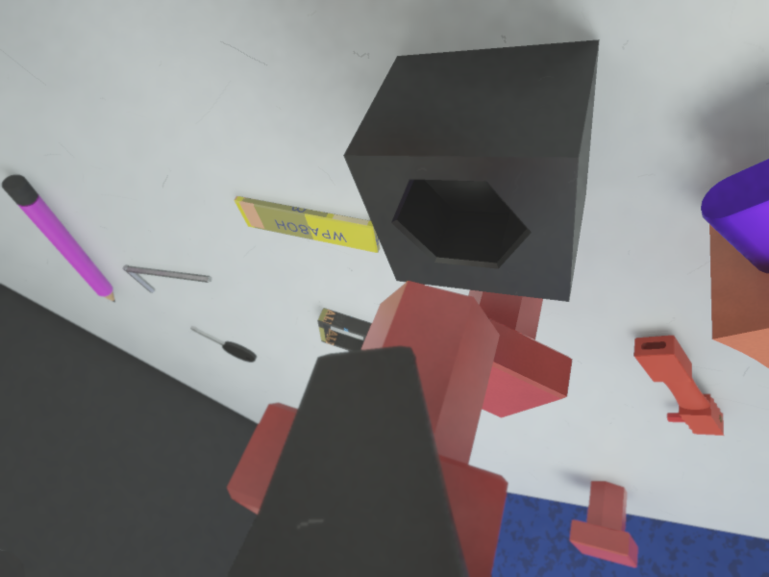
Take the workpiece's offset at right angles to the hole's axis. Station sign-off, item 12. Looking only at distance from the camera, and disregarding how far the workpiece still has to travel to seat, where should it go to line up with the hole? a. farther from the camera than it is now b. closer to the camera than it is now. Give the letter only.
b
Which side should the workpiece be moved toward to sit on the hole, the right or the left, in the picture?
left
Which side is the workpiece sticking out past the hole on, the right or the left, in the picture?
right
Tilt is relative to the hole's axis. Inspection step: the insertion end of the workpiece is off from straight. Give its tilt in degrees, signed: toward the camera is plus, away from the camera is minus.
-2°
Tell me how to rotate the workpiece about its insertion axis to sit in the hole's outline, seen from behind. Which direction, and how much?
Counterclockwise, 12 degrees
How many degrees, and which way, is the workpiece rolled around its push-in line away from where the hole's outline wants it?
12° clockwise.
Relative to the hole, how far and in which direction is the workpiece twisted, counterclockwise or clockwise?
It's twisted 12° clockwise.
